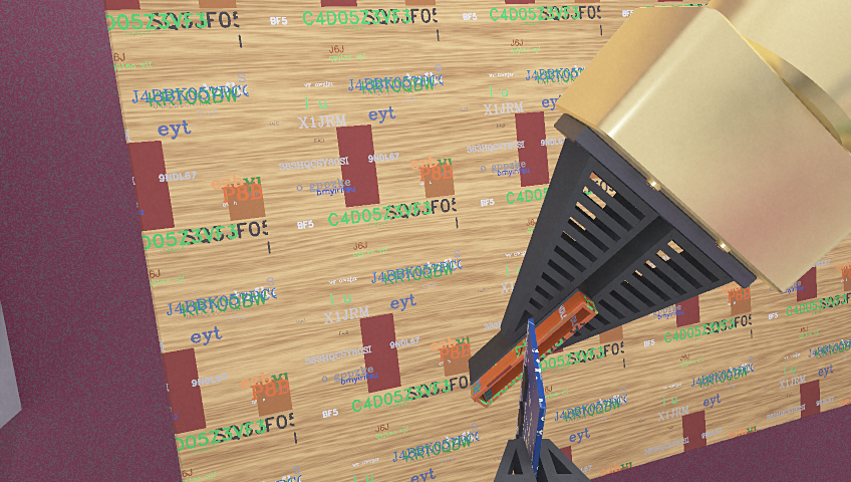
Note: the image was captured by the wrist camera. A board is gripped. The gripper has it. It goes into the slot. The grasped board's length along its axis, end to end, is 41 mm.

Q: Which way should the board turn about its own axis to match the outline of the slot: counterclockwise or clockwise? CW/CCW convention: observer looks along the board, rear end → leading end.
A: clockwise
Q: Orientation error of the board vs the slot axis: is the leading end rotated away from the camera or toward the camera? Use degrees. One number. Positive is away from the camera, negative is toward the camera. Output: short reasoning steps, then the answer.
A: Leading end at (523, 382)
30 mm back along its center line: (530, 449)
If it were straight, that would be at (538, 454)
The difference has a component of 5.9 px toward the camera
At about 2.41 px/mm, that's 5.9 / 2.41 = 2.4 mm
Its rear end leans asin(2.4 / 30) = 5° that way, so its leading end points away from the camera
Final answer: +5
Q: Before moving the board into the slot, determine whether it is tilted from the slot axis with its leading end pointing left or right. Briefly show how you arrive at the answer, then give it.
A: Leading end at (523, 382)
30 mm back along its center line: (530, 449)
If it were straight, that would be at (538, 454)
The difference has a component of 6.7 px left
At about 3.47 px/mm, that's 6.7 / 3.47 = 1.9 mm
Its rear end leans asin(1.9 / 30) = 4° that way, so its leading end points right
Final answer: right
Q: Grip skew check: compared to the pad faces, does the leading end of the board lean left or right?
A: right
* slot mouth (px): (531, 358)
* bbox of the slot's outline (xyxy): [478, 308, 590, 403]
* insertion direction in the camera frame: [0.02, -0.47, 0.88]
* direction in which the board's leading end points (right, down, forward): [0.10, -0.41, 0.91]
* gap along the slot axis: 12.1 mm
